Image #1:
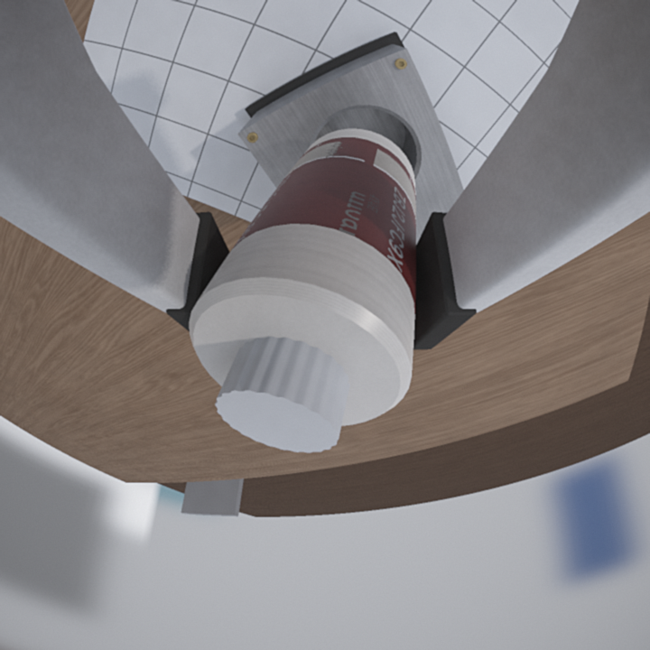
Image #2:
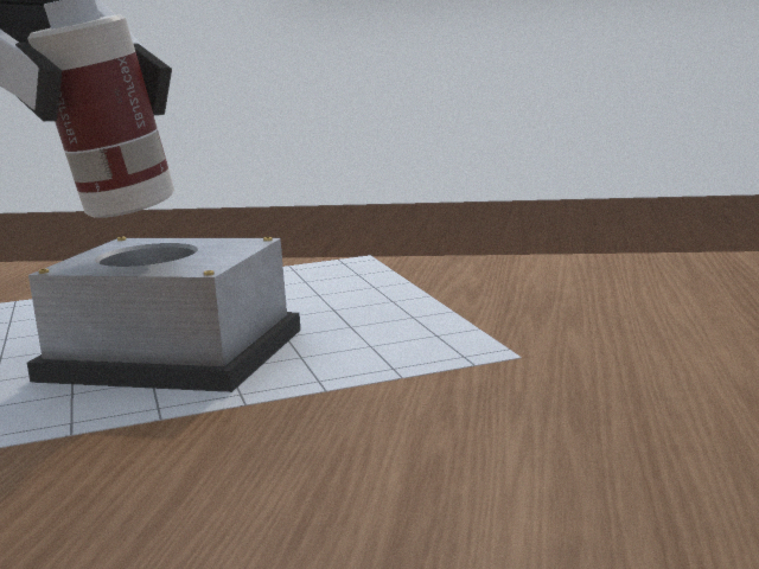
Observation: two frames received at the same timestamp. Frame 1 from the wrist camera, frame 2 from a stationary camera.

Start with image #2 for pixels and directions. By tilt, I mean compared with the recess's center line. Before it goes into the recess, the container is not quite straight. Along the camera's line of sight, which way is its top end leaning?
Toward the camera
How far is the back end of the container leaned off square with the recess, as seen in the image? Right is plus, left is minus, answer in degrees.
-9°
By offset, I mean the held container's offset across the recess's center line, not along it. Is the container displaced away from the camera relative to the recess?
No
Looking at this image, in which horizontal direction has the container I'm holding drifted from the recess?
To the left.
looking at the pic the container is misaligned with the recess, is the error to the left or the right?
to the left
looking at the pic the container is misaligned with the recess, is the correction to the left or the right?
to the right
